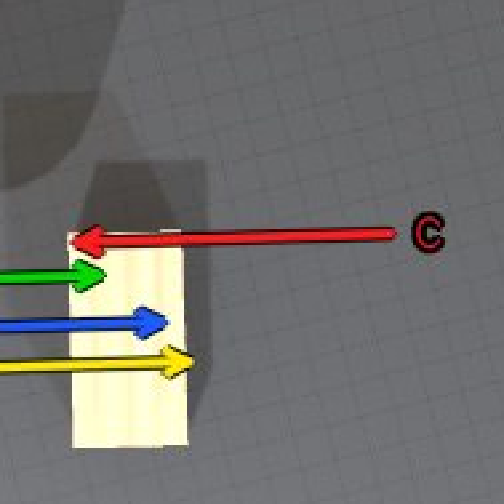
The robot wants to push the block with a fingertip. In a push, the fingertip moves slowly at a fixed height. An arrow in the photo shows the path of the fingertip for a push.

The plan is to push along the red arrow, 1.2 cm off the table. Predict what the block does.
It slides, and turns counterclockwise by about 50° (seen from above).
